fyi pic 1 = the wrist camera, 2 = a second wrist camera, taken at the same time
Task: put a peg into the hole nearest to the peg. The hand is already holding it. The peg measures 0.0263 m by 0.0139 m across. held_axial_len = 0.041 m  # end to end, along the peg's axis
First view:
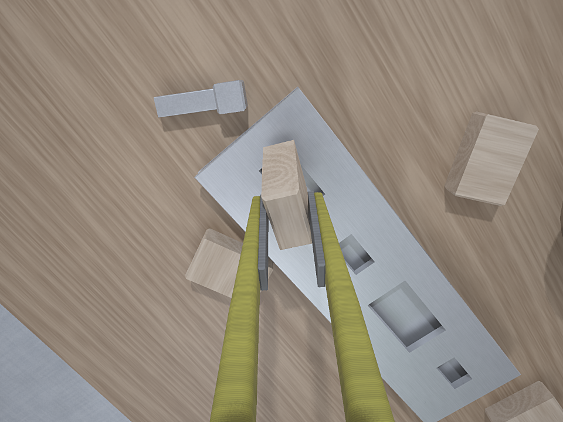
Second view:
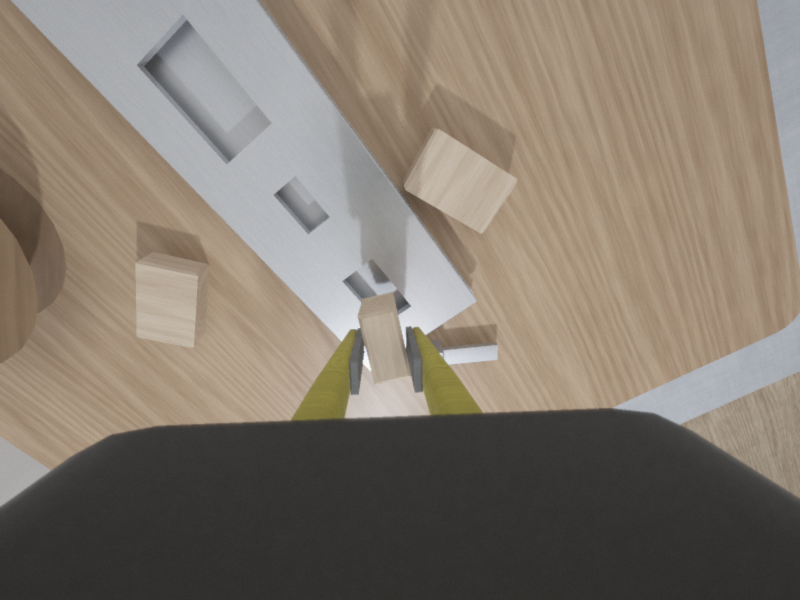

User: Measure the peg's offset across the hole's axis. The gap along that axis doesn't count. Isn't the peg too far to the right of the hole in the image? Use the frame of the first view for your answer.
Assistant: No
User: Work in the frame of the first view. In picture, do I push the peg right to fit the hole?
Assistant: Yes
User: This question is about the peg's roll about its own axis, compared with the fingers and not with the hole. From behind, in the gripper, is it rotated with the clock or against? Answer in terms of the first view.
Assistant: against
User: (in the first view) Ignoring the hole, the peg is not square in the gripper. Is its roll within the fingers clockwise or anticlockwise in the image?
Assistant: Anticlockwise
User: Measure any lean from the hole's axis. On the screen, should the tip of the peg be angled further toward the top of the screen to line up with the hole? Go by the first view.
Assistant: No
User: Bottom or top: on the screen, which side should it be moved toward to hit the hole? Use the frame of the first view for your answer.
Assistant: bottom
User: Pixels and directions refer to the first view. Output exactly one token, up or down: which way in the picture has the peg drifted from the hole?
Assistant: up
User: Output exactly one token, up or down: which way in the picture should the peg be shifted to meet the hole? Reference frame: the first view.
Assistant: down
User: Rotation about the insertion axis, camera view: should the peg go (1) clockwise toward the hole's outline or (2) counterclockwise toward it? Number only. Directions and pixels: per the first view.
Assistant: 2
